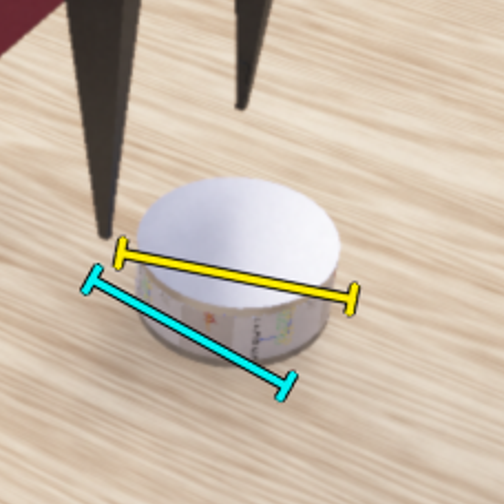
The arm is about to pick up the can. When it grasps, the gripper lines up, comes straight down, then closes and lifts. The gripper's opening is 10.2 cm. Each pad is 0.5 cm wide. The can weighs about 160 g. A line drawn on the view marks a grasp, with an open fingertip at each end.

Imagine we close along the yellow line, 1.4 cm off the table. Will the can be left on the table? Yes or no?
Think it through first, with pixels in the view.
Open fingertips: (120, 253) and (352, 299)
Way in: clear.
The fingers overlap it by 2.1 cm from their tips.
Width at the pads: 8.4 cm
Once gripped, the pads press on it head-on.
Weight: about 160 g
Center of mass: (234, 270), 0.1 cm horizontally from the middle of where it's gripped
The pads can hold that.
Answer: No
